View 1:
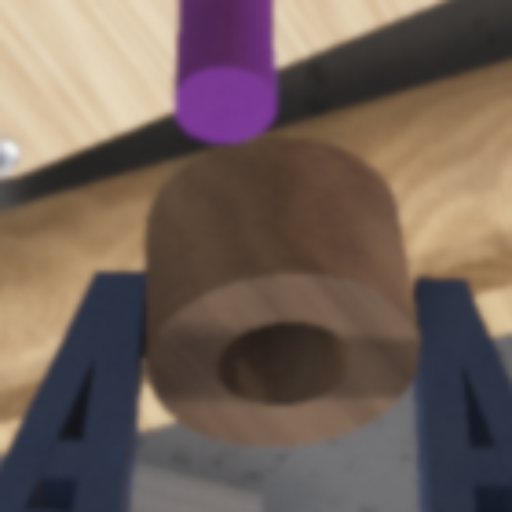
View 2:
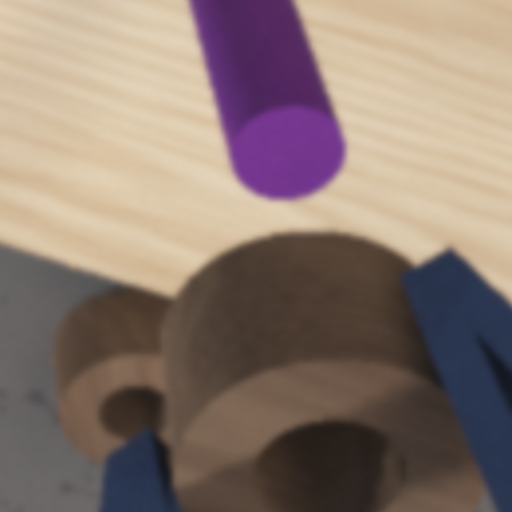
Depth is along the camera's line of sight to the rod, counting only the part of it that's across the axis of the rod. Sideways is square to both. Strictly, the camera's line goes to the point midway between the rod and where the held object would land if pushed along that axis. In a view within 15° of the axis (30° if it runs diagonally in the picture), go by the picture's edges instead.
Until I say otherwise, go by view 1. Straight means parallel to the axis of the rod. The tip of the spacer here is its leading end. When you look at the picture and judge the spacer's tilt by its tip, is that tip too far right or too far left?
The tip is too far left.
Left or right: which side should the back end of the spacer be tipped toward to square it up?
Left
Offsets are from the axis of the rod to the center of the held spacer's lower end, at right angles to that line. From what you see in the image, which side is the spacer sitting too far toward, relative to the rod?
The right
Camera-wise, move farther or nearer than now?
Farther
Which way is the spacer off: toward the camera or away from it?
Toward the camera, 2.3 mm.
